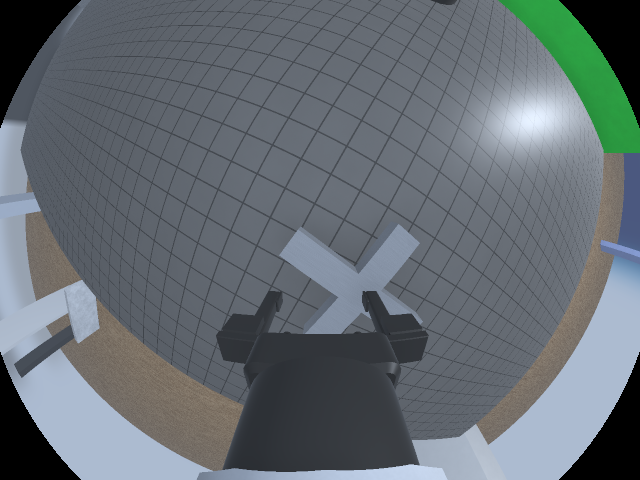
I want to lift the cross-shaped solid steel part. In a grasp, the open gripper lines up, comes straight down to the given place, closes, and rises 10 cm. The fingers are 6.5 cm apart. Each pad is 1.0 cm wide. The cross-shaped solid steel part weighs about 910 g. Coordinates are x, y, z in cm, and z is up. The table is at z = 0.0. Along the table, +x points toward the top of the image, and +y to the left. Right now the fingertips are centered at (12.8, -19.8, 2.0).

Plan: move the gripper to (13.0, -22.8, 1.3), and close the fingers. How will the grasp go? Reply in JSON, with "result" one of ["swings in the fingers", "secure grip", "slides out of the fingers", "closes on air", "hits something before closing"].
{"result": "secure grip"}

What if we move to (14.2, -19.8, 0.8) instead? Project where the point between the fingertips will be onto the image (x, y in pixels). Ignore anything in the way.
(322, 275)

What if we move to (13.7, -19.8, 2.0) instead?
(322, 286)

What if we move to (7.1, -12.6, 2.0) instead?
(247, 345)

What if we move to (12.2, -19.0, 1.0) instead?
(313, 297)
